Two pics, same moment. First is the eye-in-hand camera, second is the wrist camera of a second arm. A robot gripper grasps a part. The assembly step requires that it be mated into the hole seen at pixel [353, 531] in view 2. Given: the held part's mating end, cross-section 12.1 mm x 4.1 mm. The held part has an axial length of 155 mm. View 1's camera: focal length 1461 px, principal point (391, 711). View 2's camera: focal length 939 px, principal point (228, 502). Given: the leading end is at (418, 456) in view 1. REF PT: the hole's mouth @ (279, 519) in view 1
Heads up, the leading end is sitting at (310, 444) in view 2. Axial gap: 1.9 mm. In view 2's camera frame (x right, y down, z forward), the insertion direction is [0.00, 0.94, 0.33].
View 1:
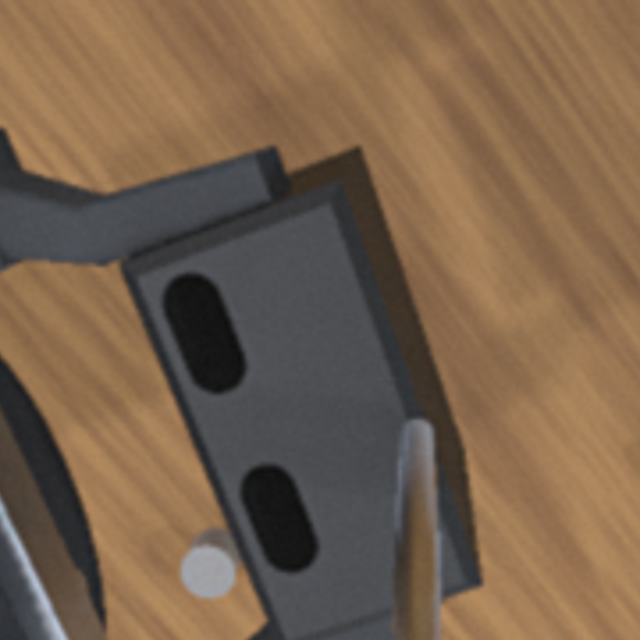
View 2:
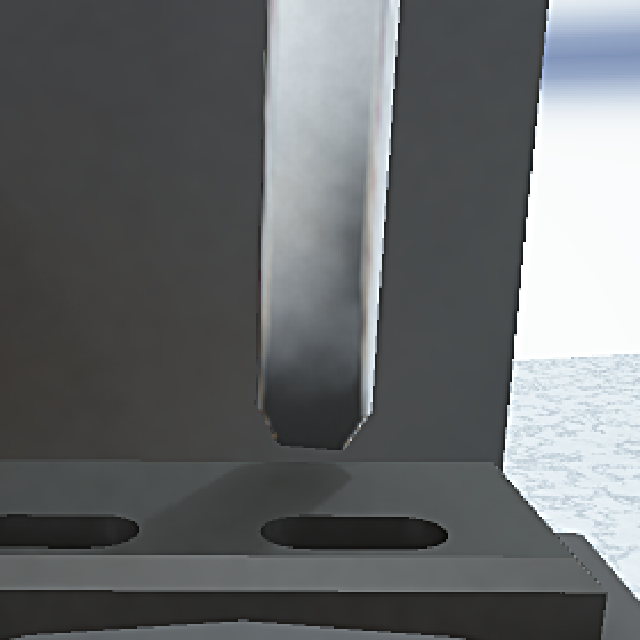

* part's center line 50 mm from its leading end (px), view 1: (418, 591)
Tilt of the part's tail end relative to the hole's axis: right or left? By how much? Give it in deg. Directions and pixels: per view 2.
right, 1°
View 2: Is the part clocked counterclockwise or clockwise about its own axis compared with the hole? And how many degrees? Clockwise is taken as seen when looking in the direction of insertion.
clockwise, 15°
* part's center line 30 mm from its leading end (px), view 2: (325, 138)
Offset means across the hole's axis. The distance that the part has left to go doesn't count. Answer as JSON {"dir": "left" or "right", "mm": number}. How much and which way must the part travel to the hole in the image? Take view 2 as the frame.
{"dir": "right", "mm": 4.3}
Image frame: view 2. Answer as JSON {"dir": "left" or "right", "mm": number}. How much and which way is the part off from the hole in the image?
{"dir": "left", "mm": 4.3}
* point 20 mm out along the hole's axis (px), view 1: (266, 566)
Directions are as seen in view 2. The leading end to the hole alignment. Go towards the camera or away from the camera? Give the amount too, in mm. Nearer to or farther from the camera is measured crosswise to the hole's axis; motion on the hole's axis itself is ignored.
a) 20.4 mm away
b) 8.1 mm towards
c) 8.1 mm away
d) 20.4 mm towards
d
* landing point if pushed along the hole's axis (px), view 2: (310, 461)
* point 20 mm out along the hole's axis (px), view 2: (364, 291)
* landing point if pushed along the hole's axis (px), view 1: (418, 453)
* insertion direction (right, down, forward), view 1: [0.01, -0.41, 0.91]
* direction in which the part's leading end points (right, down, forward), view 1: [0.02, -0.43, 0.90]
